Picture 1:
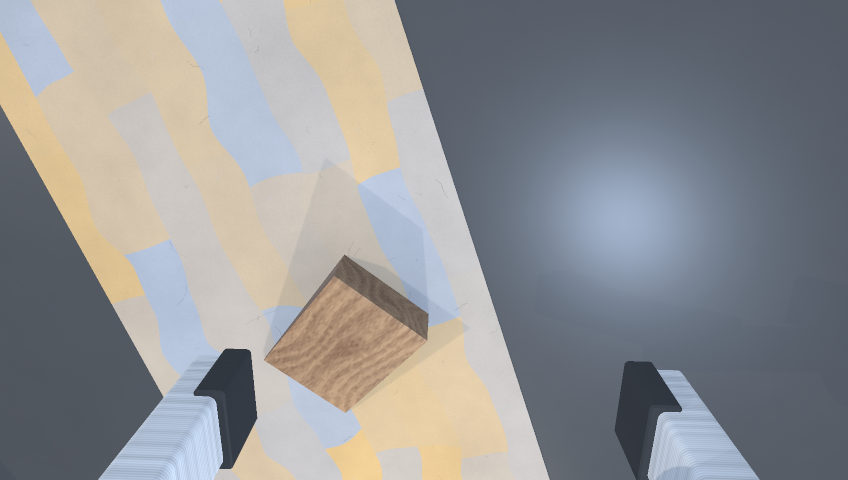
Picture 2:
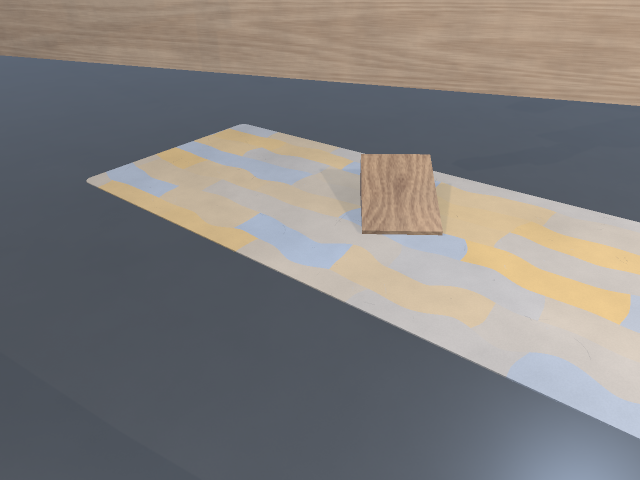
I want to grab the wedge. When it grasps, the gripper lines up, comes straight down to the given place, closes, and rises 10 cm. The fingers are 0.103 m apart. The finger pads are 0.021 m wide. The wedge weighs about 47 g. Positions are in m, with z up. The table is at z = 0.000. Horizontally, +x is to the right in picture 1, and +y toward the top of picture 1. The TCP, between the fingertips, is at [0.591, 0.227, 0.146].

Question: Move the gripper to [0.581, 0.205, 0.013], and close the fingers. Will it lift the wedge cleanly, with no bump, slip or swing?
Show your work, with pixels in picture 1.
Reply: Open fingertips: [320, 275] and [518, 281]
Their height above the table: 0.013 m
Way in: a finger hits the wedge at [315, 298].
Answer: No.
